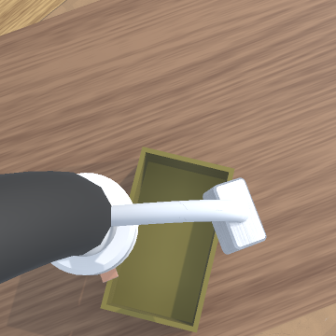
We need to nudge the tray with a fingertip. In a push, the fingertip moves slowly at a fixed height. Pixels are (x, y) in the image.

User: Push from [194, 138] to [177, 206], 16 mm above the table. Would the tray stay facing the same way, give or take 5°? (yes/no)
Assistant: yes
